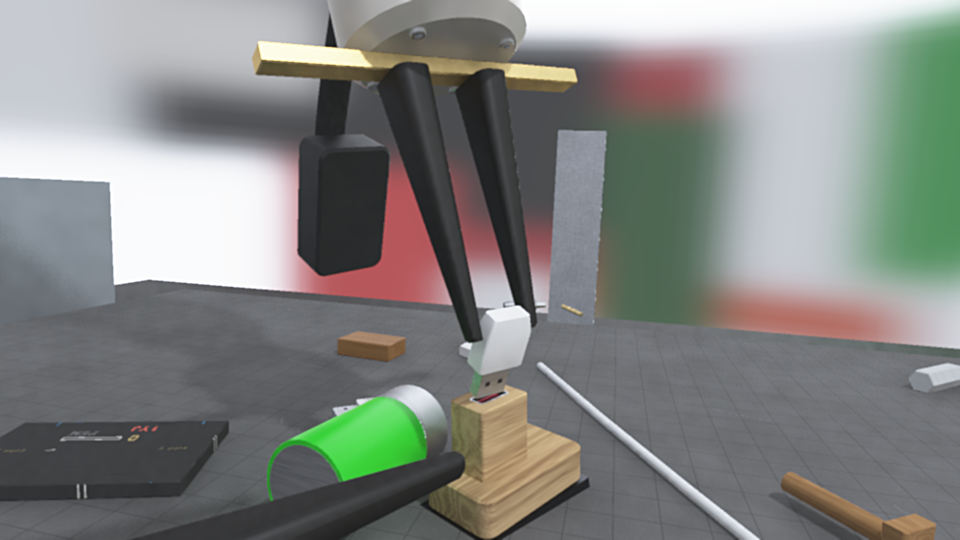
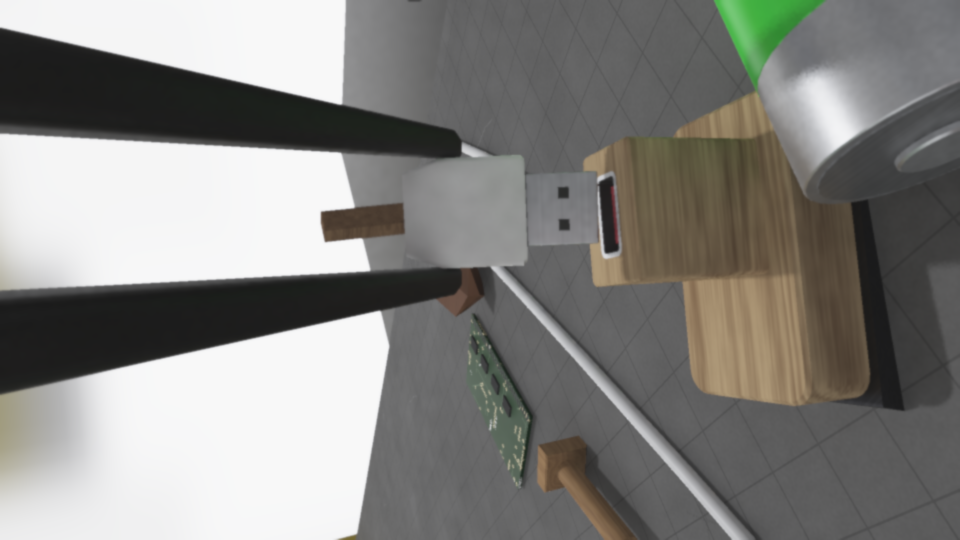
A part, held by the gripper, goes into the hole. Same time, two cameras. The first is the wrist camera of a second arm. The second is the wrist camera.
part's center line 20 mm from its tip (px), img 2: [477, 212]
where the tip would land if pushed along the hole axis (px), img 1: [486, 397]

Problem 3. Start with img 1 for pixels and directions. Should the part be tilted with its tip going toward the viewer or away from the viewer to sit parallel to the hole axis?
toward

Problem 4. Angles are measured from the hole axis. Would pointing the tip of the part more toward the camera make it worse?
No

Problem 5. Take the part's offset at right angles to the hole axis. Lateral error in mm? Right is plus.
-1.0 mm
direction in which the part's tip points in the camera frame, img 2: [1.00, -0.04, -0.04]
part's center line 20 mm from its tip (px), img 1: [499, 344]

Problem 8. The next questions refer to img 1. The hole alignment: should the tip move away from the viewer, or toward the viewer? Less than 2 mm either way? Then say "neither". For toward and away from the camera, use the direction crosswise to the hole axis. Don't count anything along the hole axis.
neither

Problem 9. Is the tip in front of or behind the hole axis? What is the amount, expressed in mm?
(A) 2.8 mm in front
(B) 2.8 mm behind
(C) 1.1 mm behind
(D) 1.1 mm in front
D
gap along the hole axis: 2.1 mm
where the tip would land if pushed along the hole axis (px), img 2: [607, 207]
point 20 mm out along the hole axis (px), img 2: [497, 218]

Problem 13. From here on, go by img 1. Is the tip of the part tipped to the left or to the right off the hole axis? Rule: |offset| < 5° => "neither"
left

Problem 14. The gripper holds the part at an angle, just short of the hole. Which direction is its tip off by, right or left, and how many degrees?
Left, 13.2 degrees
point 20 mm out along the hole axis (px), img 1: [488, 340]
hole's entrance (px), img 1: [489, 396]
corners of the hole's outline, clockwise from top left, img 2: [598, 181], [613, 174], [619, 251], [604, 254]
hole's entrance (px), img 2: [608, 215]
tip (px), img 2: [596, 207]
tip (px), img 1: [486, 391]

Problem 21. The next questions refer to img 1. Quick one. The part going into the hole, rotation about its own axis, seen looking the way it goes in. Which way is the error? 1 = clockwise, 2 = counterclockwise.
1

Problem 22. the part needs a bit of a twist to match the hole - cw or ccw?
ccw
